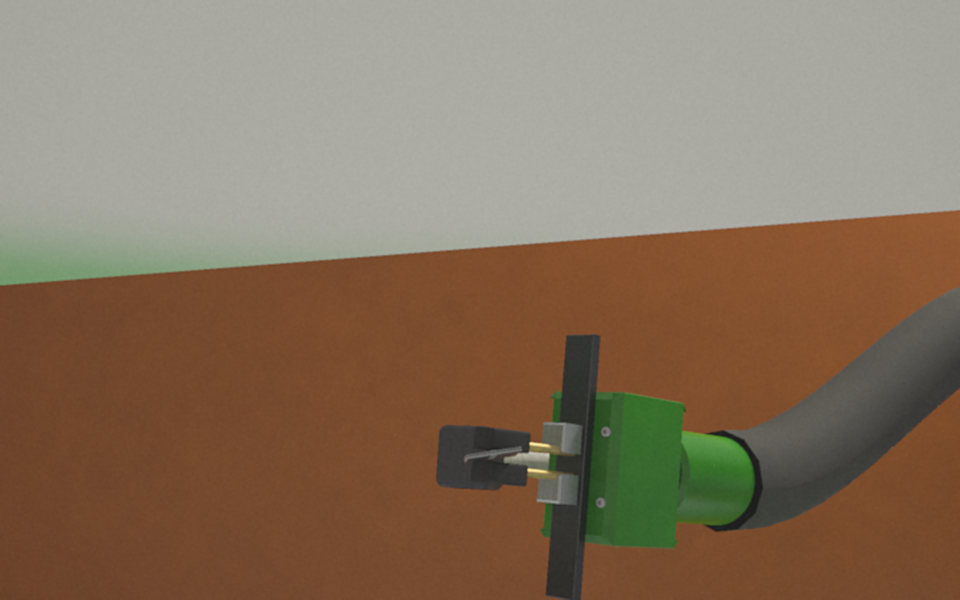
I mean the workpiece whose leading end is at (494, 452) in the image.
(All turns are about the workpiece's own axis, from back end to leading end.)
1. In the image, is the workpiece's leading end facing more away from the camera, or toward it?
toward
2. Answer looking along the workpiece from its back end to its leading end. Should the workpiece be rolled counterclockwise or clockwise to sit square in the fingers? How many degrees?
14 deg counterclockwise
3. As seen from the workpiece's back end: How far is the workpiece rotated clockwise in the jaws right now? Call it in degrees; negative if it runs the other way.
14
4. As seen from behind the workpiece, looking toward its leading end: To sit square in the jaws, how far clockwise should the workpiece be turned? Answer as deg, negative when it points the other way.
-14
